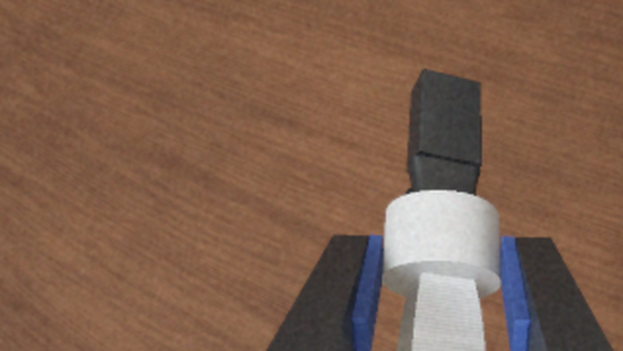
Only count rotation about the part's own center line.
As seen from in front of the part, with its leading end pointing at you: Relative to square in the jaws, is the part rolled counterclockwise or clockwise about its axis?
counterclockwise
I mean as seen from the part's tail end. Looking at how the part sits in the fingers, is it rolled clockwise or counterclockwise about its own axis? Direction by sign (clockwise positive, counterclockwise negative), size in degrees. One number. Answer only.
19
